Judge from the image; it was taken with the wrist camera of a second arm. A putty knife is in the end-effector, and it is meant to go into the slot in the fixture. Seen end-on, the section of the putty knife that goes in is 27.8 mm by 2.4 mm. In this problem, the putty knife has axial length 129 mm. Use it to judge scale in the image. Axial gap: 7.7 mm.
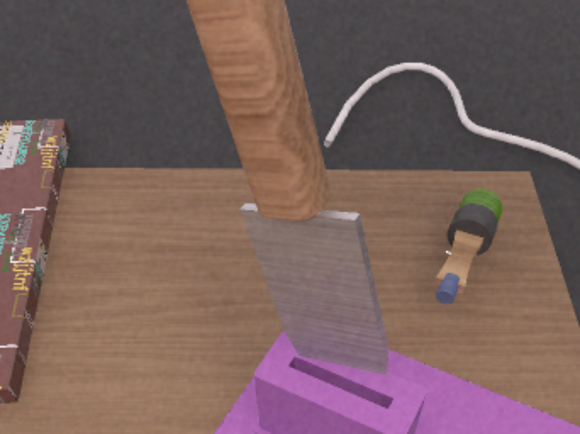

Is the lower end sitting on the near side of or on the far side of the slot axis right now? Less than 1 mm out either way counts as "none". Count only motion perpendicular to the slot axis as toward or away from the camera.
none
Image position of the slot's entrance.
(340, 382)
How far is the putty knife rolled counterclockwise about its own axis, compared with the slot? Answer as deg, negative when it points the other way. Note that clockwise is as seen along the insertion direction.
-1
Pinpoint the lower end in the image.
(341, 363)
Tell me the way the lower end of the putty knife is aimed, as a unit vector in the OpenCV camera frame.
[0.23, 0.68, 0.69]
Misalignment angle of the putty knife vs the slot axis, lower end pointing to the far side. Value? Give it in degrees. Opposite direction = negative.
-9
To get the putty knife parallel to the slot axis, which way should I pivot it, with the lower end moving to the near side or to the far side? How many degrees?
9° to the far side
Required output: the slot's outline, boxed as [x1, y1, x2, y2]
[288, 356, 393, 409]
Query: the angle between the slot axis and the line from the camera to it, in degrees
34
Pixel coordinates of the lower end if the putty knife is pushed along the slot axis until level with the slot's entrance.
(340, 380)
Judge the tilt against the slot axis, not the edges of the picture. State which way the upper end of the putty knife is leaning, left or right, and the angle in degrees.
Left, 15 degrees
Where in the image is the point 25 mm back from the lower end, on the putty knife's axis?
(319, 286)
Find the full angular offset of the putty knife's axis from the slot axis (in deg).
18
